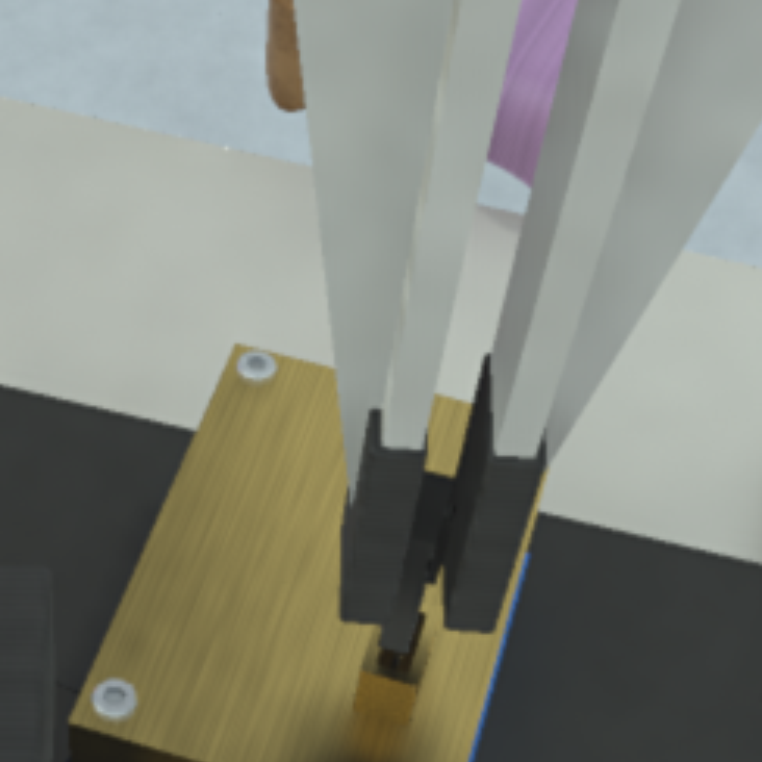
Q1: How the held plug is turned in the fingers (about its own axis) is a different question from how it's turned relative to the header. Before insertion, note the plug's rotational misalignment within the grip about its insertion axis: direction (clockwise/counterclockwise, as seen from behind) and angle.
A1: Clockwise, 13.2°

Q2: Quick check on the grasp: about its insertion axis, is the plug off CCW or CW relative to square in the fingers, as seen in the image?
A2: CW

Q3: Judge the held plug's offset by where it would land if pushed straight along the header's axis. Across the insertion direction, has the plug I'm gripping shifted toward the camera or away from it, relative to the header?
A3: It has shifted away from the camera.

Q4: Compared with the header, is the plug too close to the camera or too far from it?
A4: Too far

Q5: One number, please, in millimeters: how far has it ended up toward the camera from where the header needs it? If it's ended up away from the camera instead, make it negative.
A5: -1 mm
